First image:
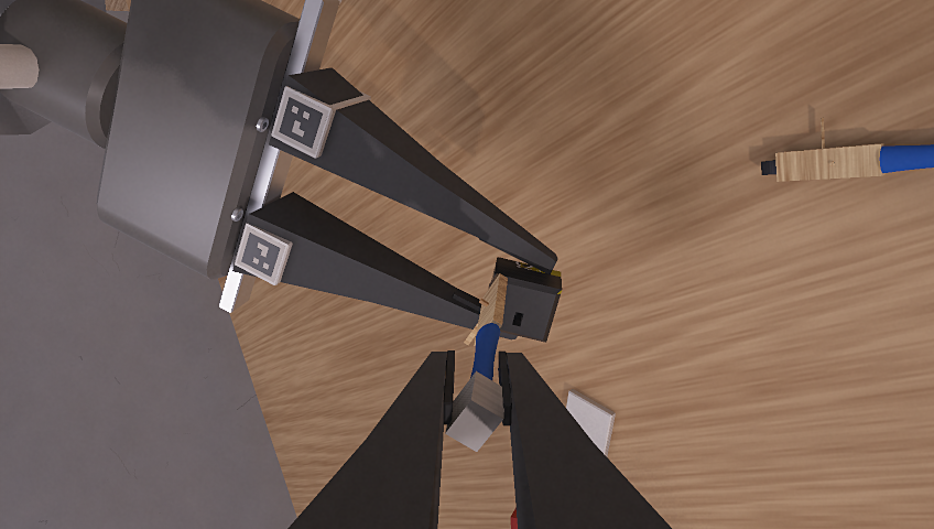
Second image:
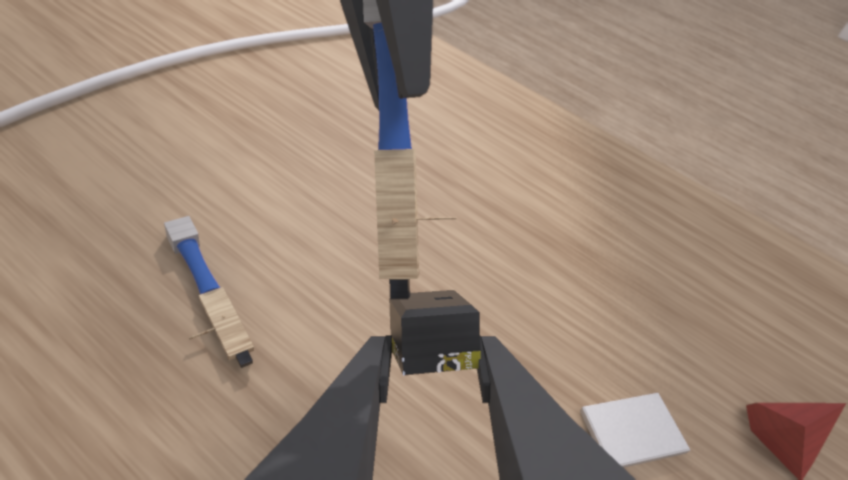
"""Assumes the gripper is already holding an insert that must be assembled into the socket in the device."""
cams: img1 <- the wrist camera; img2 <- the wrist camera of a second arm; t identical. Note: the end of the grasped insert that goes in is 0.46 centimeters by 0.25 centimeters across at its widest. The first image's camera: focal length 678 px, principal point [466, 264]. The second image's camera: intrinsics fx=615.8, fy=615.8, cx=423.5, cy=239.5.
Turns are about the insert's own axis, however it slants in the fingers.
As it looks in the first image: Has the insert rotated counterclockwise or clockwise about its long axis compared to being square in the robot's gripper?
clockwise
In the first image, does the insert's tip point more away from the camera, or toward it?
away
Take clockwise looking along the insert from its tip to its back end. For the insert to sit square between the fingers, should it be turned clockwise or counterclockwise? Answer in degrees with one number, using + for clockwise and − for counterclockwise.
31
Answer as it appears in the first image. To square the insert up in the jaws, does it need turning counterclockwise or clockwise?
counterclockwise
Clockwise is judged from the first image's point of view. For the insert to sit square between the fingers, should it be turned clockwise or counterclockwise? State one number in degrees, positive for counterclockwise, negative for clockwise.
31
